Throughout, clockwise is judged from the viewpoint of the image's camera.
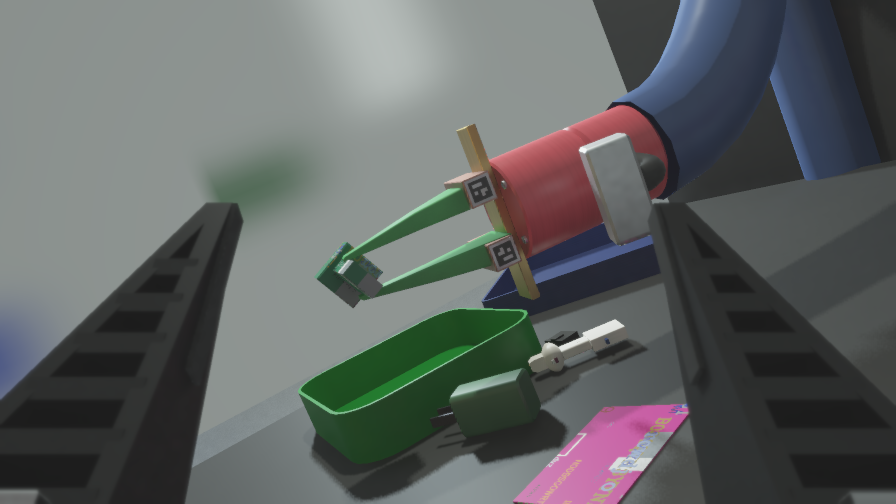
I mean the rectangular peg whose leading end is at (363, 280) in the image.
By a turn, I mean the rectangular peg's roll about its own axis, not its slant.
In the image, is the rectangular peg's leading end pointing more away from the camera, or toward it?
Toward
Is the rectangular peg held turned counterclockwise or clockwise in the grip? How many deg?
Counterclockwise, 26.7 degrees
